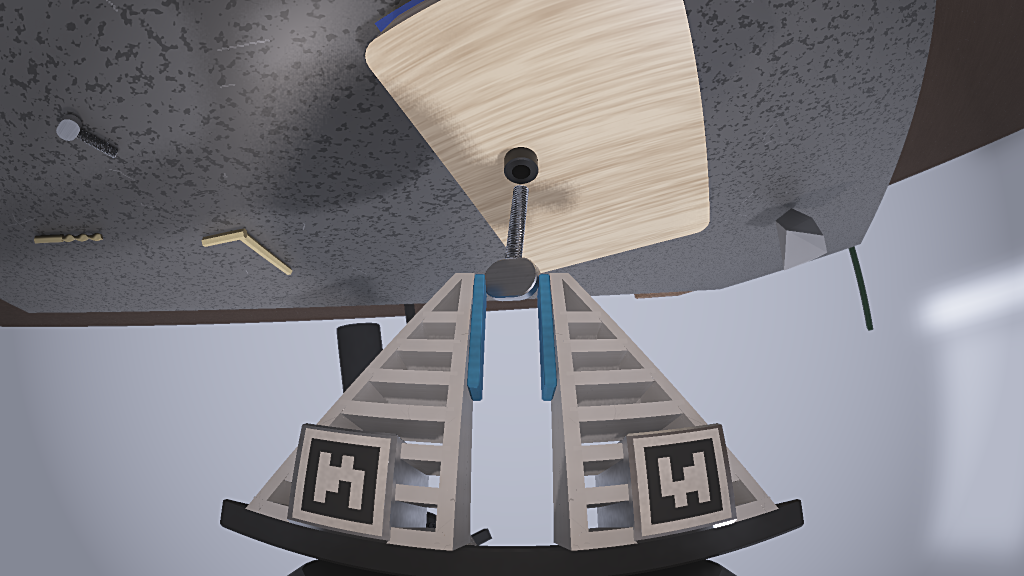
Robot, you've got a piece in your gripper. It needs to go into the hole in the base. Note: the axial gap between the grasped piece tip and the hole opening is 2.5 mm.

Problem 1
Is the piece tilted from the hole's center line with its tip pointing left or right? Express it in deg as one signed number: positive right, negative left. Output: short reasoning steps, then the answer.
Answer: Tip at [521, 188]
20 mm back along its center line: [513, 260]
If it were straight, that would be at [522, 249]
The difference has a component of 10.2 px left
At about 4.52 px/mm, that's 10.2 / 4.52 = 2.3 mm
Its tail end leans asin(2.3 / 20) = 7° that way, so its tip points right
=> 7
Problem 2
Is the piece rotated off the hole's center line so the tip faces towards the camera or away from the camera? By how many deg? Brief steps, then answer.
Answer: If it were straight, the piece would be seen about 41° from end-on
It's seen about 54° from end-on
Its tail end leans 54 - 41 = 13° away from the camera, so its tip points towards the camera
=> towards, 13°
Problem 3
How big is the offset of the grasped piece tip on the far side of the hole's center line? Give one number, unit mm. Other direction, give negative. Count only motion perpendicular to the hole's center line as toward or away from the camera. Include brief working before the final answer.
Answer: Tip at [521, 188], hole at [521, 172]
Gap along the axis ≈ 2.5 mm
Pushed straight in, it lands at [521, 182]
Its miss has a component of 10.6 px away from the camera
Scale that way ≈ 3.02 px/mm
Offset = 10.6 / 3.02 = 3.5 mm
=> 3.5
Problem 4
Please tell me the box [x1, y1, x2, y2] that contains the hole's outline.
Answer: [511, 164, 530, 179]
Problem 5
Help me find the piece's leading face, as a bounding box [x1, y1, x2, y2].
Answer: [513, 184, 529, 193]
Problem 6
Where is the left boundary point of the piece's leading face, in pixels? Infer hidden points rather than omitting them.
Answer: [513, 188]
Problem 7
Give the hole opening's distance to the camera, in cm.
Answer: 9.3 cm
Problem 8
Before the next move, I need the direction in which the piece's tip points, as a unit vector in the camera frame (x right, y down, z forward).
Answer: [0.10, -0.93, 0.34]
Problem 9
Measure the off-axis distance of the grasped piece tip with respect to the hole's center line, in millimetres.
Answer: 3.5 mm
